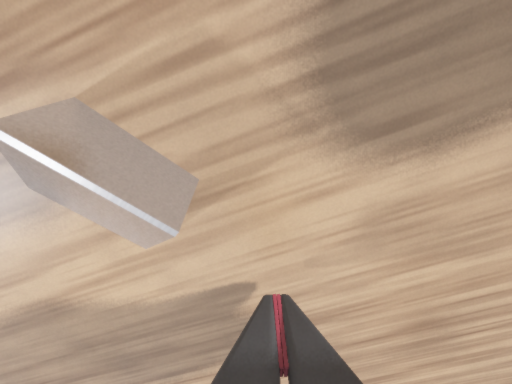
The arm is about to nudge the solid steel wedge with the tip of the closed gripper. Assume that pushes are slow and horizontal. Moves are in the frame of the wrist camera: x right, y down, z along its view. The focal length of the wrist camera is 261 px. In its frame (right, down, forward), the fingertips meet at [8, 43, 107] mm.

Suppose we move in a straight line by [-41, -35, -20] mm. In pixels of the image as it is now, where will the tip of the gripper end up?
[156, 216]

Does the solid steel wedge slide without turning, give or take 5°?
Yes.
